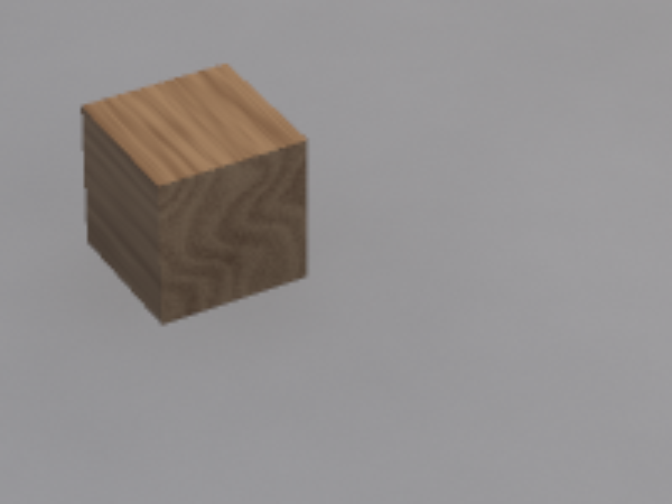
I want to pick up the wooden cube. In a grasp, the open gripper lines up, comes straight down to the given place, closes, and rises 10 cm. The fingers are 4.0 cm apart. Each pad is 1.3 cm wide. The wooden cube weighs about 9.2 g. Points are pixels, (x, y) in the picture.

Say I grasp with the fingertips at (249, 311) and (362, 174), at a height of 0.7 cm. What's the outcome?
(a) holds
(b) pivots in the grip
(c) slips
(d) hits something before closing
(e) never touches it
c
